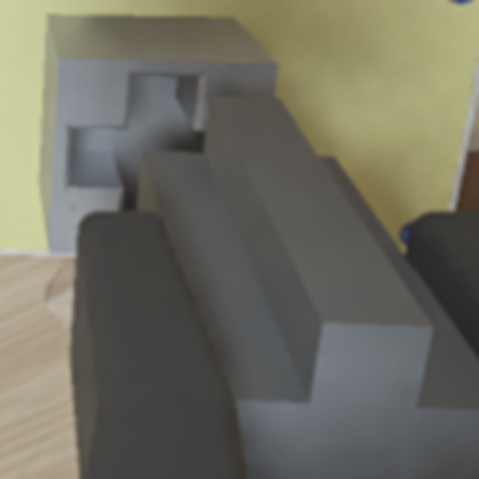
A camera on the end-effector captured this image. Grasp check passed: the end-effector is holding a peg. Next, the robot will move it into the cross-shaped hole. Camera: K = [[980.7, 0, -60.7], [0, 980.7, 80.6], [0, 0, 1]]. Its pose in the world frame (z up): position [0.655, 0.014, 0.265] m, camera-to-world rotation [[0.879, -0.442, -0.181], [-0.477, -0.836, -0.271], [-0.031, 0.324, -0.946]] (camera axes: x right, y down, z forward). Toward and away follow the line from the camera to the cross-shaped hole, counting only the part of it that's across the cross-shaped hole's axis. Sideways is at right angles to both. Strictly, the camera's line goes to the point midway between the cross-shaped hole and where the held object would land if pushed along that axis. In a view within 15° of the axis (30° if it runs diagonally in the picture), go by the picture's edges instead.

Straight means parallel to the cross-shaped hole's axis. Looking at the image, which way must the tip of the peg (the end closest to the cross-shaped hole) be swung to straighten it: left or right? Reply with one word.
left

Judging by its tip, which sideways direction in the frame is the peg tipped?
Right

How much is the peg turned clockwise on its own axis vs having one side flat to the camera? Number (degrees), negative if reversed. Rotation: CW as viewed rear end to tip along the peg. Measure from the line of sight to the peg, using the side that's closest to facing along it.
27

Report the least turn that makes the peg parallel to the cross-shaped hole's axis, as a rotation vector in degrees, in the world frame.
[-1, 3, 0]

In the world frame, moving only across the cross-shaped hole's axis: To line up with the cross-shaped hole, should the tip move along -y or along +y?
+y

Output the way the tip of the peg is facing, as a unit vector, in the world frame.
[0.05, 0.02, -1.00]

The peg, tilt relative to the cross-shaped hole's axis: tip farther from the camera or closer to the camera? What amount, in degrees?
Closer, 1°

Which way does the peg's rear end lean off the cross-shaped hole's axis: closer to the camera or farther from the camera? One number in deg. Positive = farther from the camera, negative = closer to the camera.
1

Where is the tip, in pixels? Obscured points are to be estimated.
(234, 183)

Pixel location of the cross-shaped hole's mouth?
(159, 162)

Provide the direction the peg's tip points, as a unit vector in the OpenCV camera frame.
[0.07, -0.36, 0.93]

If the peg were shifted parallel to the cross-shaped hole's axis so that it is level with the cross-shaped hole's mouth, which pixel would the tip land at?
(214, 150)
